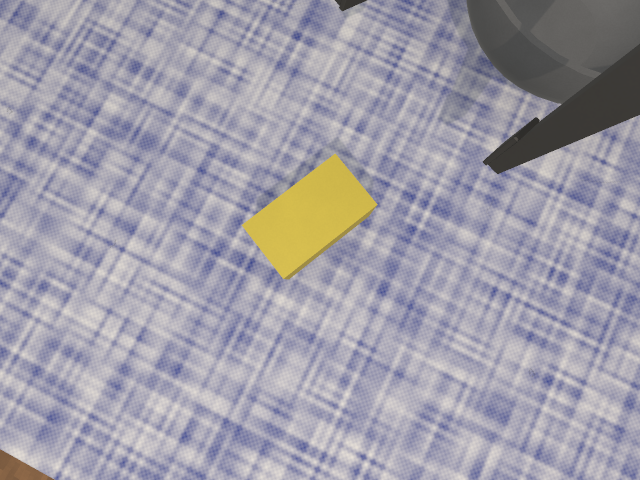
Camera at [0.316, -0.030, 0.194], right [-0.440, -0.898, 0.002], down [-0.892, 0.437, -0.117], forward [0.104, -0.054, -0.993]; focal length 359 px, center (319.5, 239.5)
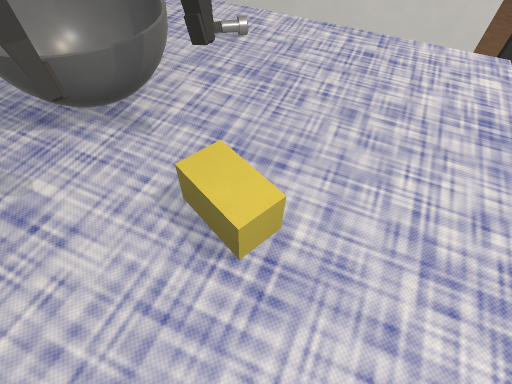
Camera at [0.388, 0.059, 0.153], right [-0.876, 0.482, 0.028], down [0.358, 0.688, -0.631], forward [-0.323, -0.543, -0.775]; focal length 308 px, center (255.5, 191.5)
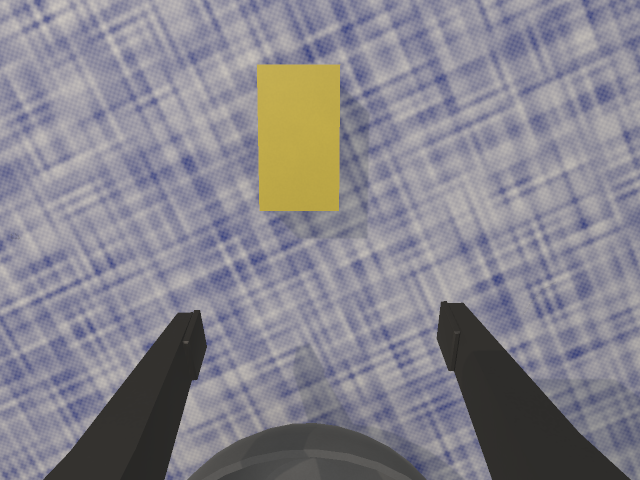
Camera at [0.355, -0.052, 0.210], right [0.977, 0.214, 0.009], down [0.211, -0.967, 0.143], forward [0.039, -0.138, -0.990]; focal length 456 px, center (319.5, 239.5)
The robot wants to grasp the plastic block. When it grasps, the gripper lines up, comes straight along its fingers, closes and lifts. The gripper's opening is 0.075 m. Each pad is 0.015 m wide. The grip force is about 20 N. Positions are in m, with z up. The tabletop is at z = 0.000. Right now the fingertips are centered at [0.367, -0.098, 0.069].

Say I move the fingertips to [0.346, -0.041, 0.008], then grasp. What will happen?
It's held firmly, and lifts cleanly.

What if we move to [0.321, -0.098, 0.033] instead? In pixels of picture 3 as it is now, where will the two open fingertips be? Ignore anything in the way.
[110, 273] and [300, 266]

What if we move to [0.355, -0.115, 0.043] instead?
[182, 340] and [378, 333]

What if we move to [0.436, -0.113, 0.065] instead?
[399, 405] and [619, 397]

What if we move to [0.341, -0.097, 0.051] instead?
[146, 294] and [356, 286]
